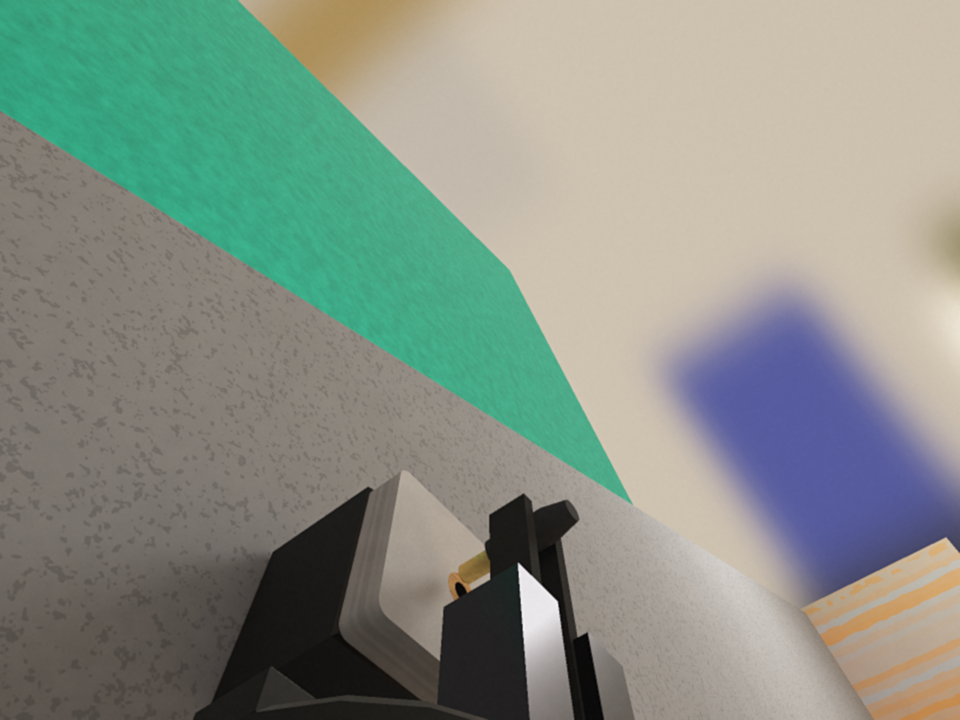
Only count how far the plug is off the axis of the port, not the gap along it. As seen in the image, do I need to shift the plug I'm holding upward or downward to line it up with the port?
downward
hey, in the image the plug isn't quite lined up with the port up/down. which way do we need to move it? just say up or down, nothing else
down
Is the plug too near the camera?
Yes
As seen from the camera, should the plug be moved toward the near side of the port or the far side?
far
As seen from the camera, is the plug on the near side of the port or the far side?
near
